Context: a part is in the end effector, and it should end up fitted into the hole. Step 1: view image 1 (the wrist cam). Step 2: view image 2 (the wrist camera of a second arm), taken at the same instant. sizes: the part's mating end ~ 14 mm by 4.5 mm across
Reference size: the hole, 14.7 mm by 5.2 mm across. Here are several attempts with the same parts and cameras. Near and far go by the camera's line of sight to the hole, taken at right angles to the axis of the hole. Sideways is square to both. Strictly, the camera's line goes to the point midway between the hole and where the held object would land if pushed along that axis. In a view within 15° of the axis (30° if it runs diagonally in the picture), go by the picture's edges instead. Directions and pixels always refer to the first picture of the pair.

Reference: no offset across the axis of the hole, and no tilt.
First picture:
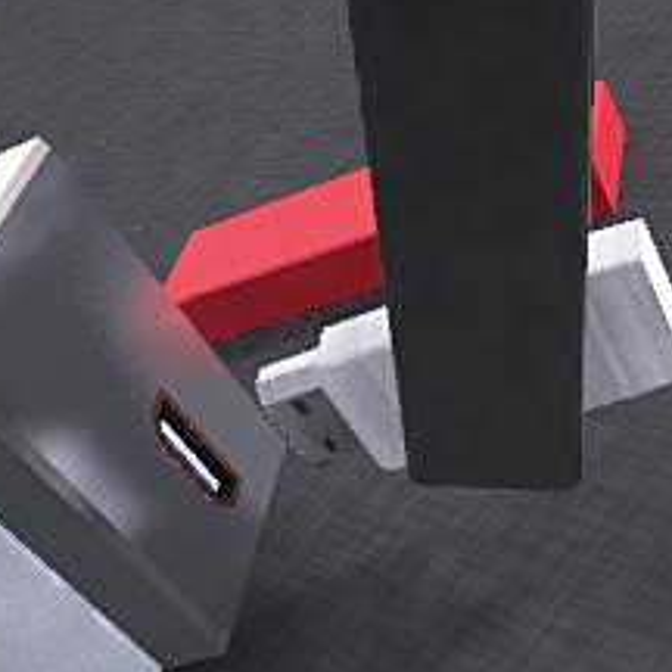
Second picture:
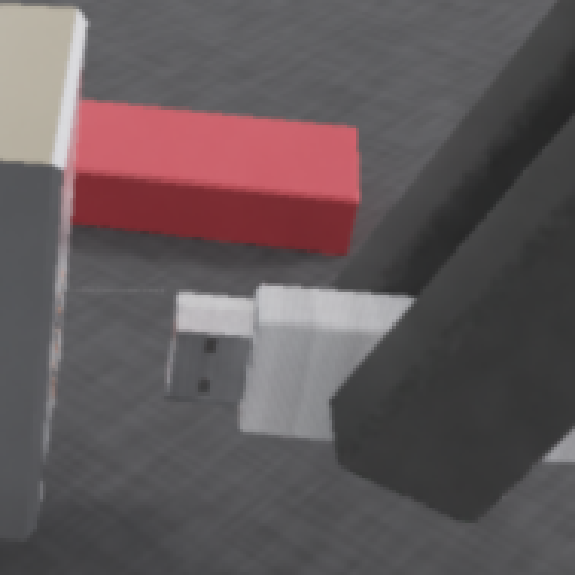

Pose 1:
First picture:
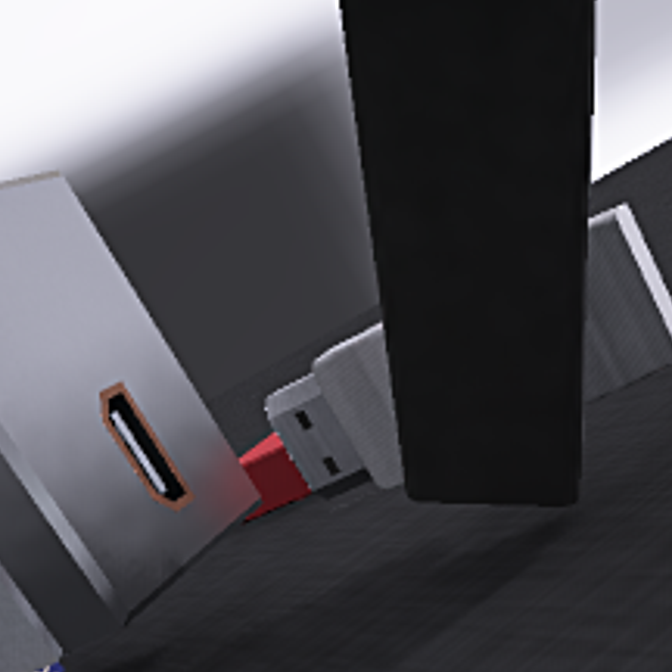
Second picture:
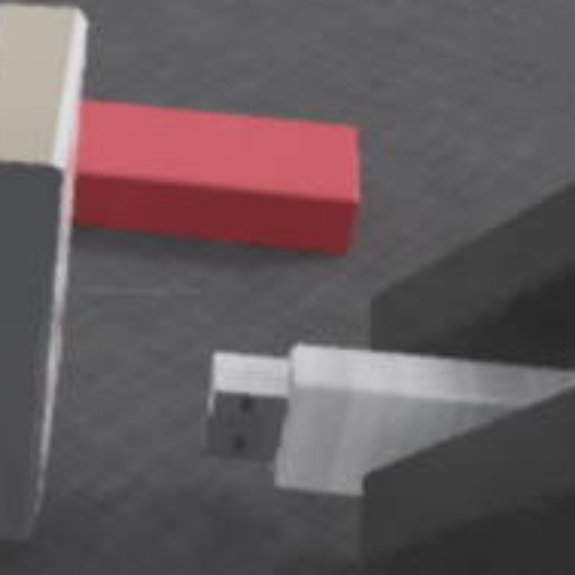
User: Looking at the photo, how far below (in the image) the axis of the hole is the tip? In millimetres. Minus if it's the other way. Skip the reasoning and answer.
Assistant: +8

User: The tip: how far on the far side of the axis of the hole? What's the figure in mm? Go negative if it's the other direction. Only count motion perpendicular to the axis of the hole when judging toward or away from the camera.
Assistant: +1

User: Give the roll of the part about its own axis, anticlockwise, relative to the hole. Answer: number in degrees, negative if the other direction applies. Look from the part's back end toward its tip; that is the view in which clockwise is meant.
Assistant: +1
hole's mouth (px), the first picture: (143, 450)

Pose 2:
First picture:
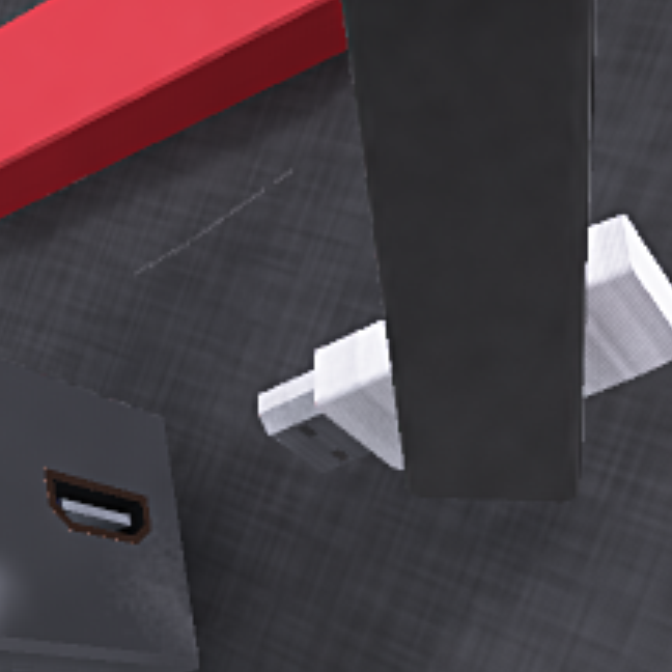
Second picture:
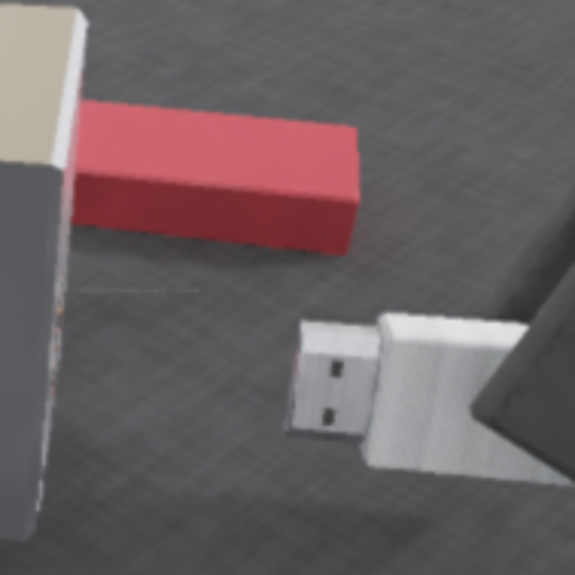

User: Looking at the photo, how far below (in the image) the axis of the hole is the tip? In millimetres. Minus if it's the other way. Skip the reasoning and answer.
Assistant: +1

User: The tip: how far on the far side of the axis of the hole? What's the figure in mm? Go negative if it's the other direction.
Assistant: +3

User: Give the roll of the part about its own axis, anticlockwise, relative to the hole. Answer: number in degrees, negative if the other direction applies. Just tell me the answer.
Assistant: -15
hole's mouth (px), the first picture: (101, 510)

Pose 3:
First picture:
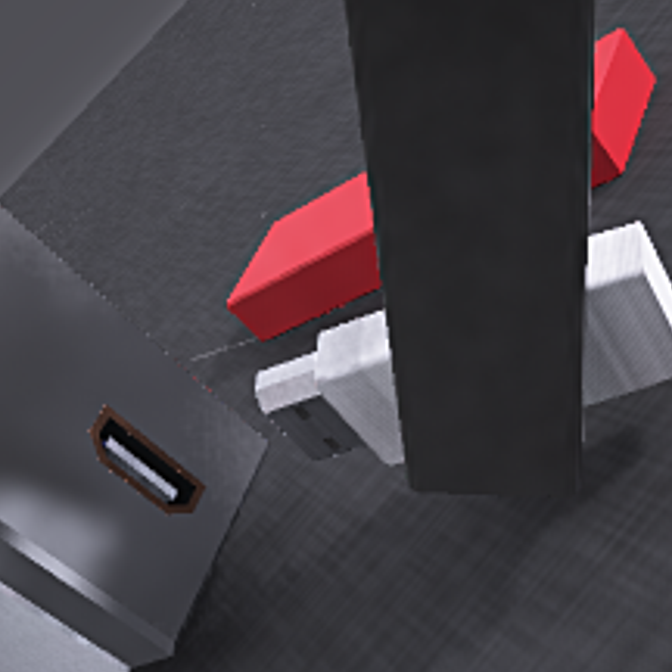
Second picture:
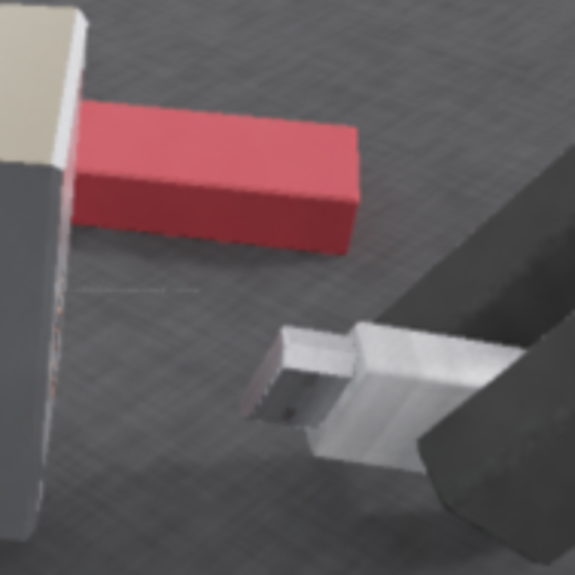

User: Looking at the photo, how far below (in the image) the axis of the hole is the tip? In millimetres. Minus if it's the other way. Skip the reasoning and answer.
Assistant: +2

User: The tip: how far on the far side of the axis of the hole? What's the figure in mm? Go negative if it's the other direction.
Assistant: +2

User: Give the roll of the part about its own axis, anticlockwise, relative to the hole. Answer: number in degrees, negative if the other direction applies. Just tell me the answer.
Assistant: +10
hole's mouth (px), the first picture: (146, 467)

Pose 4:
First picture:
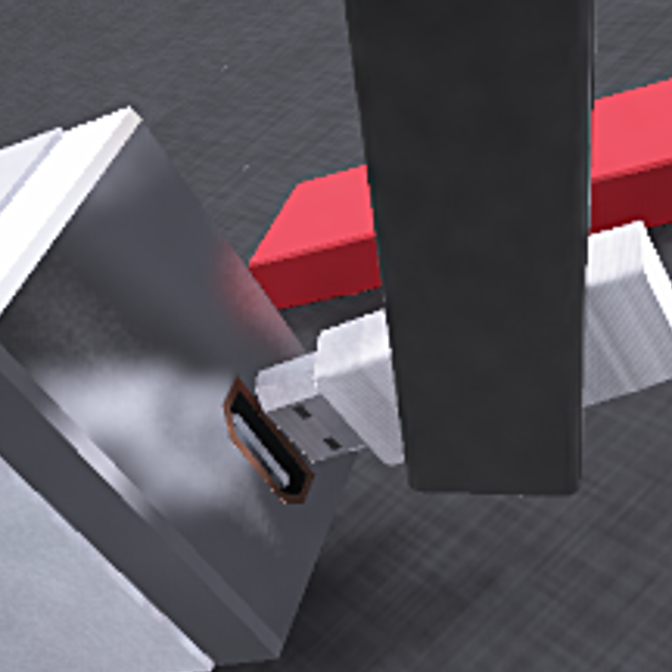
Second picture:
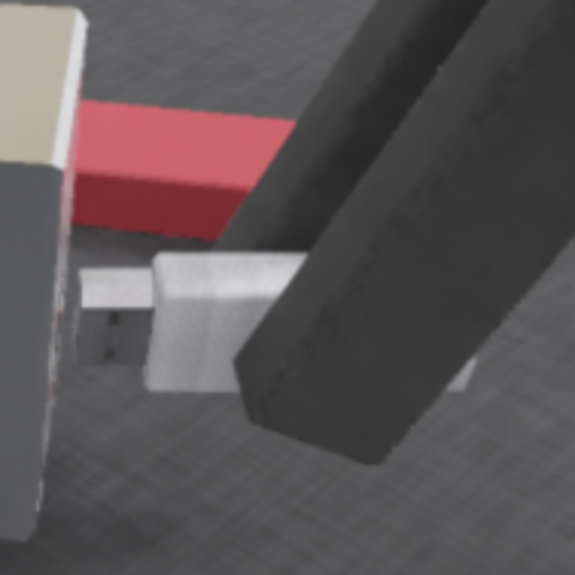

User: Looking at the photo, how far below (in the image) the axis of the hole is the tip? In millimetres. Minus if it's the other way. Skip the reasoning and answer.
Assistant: -2

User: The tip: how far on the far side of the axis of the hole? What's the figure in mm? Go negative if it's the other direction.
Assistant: +3

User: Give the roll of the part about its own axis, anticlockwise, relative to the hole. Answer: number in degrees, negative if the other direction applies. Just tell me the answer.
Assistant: +9
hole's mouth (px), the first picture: (267, 449)
